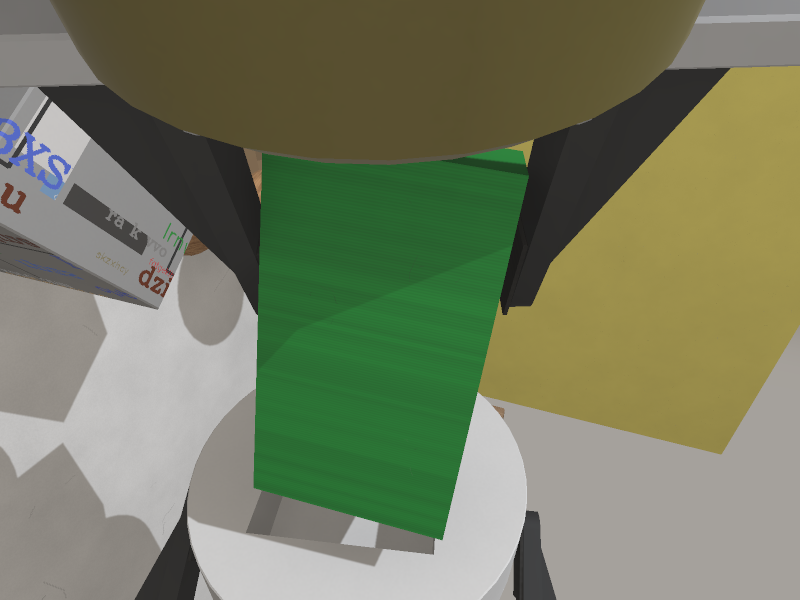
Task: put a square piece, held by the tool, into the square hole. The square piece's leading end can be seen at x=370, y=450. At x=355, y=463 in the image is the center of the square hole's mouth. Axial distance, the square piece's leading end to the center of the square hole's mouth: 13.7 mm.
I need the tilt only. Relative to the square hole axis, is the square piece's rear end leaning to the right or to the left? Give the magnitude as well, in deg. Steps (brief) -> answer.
Tip at x=370, y=450
50 mm back along its center line: x=397, y=262
If it were straight, that would be at x=365, y=283
The difference has a component of 35.7 px to the right
At about 4.96 px/mm, that's 35.7 / 4.96 = 7.2 mm
Its rear end leans asin(7.2 / 50) = 8° that way, so its tip points to the left
Answer: right, 8°
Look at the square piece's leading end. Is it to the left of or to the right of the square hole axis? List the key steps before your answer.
Tip at x=370, y=450, square hole at x=355, y=463
Gap along the axis ≈ 13.7 mm
Pushed straight in, it lands at x=372, y=483
Its miss has a component of 15.2 px to the right
Scale that way ≈ 3.7 px/mm
Offset = 15.2 / 3.7 = 4.1 mm
Answer: right
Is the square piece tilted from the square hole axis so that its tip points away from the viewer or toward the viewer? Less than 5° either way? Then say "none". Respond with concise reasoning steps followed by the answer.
If it were straight, the square piece would be seen about 38° from end-on
It's seen about 50° from end-on
Its rear end leans 50 - 38 = 12° away from the viewer, so its tip points toward the viewer
Answer: toward
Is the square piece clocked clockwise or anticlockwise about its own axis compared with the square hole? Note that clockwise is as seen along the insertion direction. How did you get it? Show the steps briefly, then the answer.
Across its tip, its midline runs from x=292, y=430 to x=453, y=471
Matched to the square hole, that would run from x=288, y=435 to x=453, y=464
So it's rolled about 7° clockwise
Answer: clockwise
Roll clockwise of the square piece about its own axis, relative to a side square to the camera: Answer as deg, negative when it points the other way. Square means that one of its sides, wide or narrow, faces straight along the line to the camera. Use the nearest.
10
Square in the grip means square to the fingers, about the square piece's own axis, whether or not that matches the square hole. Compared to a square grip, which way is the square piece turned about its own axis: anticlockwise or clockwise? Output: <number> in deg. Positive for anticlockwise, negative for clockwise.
-13
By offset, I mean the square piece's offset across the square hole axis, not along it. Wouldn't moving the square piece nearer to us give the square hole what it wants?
No
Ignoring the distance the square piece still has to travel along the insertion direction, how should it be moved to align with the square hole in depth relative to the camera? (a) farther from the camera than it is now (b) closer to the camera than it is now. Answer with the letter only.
a
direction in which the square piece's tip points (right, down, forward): [-0.14, 0.91, 0.39]
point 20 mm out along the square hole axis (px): x=352, y=413
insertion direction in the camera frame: [-0.01, 0.82, 0.58]
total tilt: 14°
